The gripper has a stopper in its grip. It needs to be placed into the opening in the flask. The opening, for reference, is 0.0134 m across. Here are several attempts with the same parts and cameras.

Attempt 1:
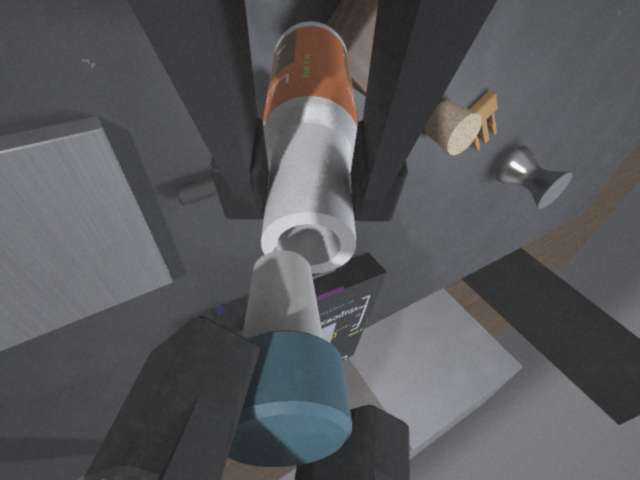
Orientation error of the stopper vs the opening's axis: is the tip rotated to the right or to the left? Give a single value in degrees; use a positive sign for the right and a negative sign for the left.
-4
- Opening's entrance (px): [308, 246]
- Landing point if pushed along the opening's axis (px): [284, 239]

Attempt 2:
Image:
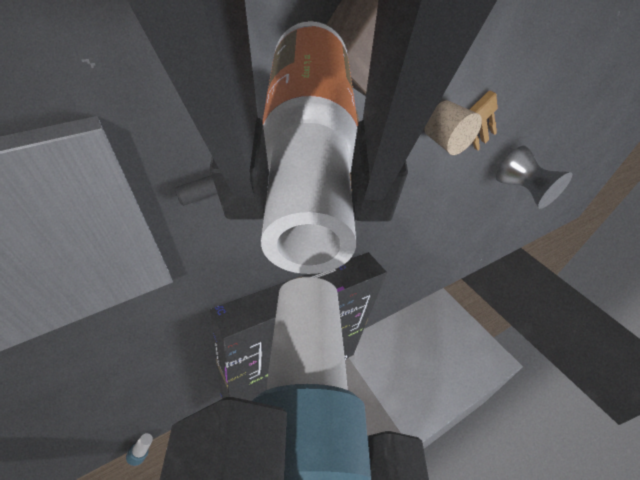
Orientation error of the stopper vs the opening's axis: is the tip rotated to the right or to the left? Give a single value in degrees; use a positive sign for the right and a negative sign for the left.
0
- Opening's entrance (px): [308, 246]
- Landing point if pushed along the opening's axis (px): [308, 246]

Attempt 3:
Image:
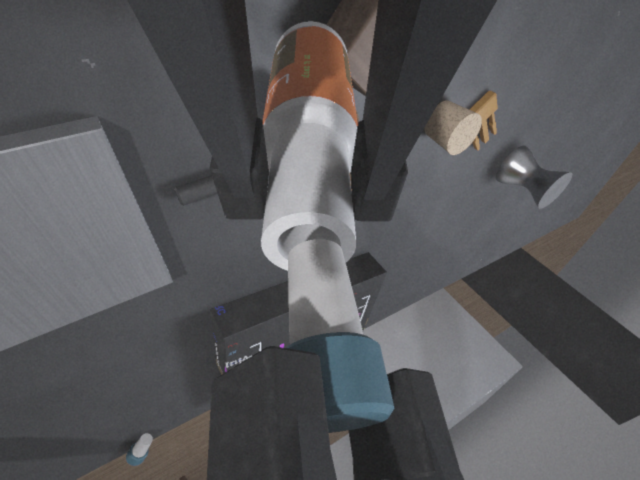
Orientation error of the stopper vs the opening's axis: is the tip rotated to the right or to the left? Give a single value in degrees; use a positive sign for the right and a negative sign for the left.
-6
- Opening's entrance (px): [308, 246]
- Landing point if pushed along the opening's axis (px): [315, 241]

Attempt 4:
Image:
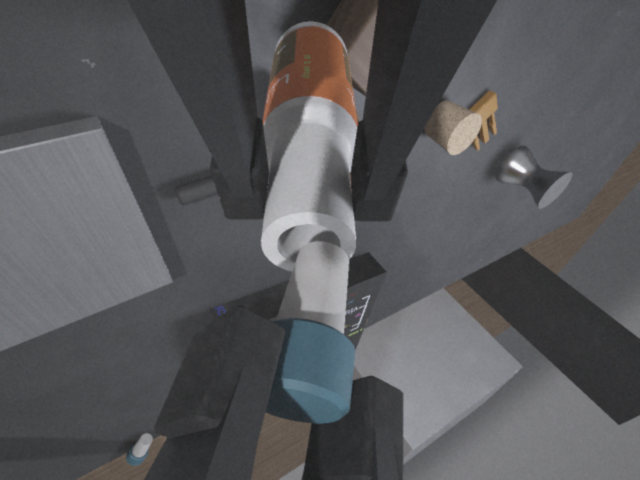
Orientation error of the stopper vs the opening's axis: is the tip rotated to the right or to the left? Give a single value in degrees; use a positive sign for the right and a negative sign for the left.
10
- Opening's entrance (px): [308, 246]
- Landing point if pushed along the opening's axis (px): [323, 255]

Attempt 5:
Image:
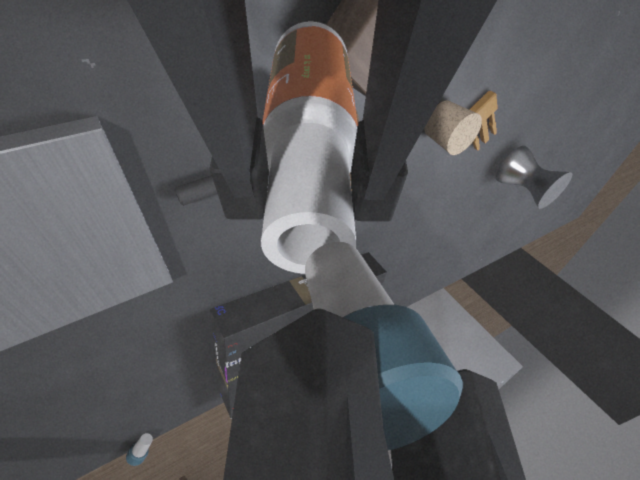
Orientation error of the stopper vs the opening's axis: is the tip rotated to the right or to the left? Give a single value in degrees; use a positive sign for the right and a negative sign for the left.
-13
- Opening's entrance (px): [308, 246]
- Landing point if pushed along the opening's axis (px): [331, 236]

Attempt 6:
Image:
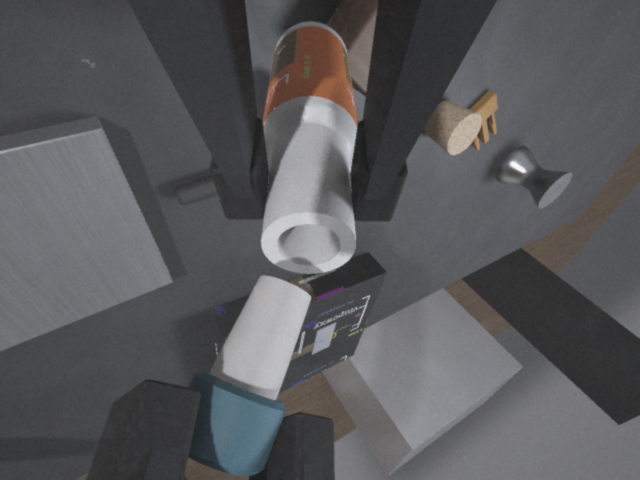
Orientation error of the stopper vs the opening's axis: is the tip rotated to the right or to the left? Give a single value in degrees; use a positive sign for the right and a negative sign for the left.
20
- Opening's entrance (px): [308, 246]
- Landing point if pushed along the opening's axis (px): [287, 252]

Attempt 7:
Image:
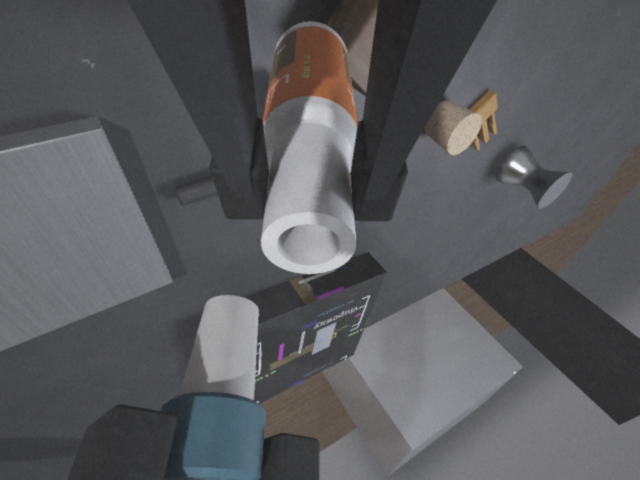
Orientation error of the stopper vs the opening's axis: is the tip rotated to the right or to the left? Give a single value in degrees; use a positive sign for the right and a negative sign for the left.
0
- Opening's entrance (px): [308, 246]
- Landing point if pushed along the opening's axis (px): [238, 270]

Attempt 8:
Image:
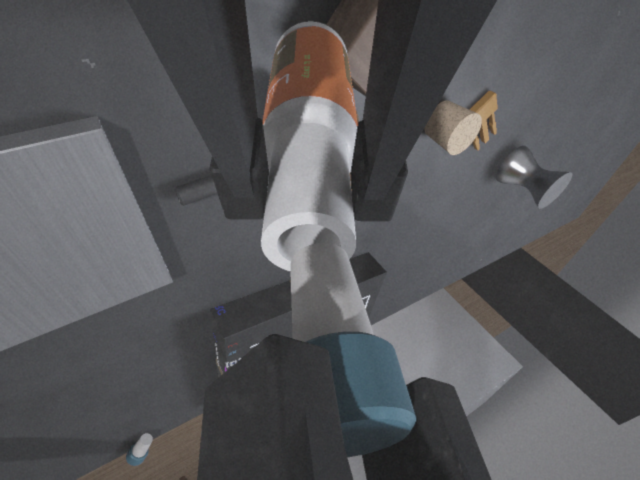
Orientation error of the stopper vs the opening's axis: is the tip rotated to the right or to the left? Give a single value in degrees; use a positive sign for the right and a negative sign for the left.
-7
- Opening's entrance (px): [308, 246]
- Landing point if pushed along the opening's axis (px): [319, 233]
